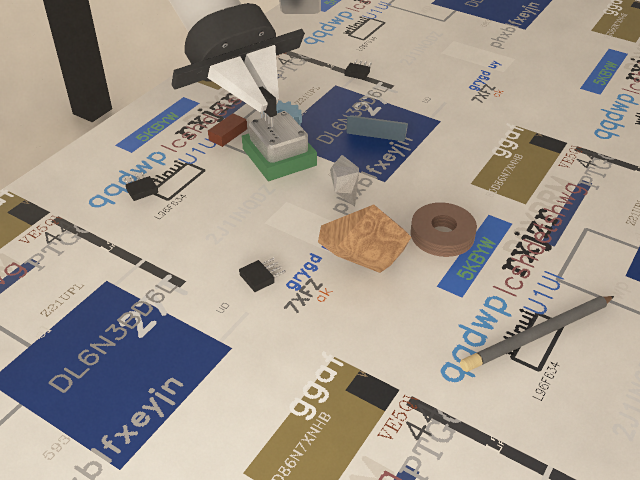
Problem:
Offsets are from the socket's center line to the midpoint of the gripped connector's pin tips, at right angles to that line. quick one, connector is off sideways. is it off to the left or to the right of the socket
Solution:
to the left

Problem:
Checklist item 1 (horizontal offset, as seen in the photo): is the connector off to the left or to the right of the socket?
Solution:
Left

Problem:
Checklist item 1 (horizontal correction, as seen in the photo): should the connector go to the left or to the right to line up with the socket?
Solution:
Right

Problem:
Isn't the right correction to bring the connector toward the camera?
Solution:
Yes
